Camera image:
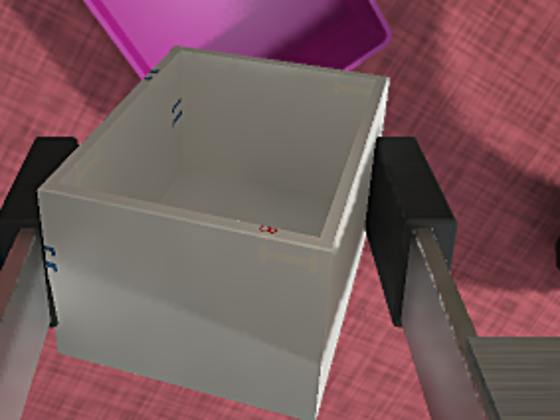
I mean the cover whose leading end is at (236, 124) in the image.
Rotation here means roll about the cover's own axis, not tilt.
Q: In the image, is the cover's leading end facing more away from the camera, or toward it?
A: toward
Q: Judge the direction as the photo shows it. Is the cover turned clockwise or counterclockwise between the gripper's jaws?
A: clockwise
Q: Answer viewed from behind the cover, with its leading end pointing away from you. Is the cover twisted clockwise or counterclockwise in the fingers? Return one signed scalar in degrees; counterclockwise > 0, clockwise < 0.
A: +18
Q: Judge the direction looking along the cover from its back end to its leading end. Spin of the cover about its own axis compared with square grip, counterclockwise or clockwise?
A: counterclockwise
